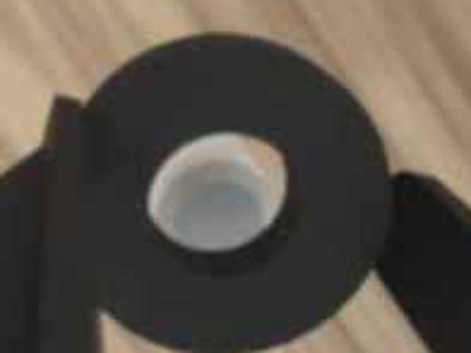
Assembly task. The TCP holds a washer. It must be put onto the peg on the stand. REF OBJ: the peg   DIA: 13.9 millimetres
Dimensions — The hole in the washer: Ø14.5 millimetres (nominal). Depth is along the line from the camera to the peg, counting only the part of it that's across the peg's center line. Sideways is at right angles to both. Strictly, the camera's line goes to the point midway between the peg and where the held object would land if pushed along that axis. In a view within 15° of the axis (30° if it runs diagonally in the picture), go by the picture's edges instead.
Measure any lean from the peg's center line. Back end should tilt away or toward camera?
away

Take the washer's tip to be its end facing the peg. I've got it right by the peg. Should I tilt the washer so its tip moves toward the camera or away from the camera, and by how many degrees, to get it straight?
Tip toward the camera, 2°

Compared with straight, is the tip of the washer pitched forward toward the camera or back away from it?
The tip is pitched back away from the camera.

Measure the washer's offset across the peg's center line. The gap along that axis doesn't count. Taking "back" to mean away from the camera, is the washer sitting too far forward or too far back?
too far forward
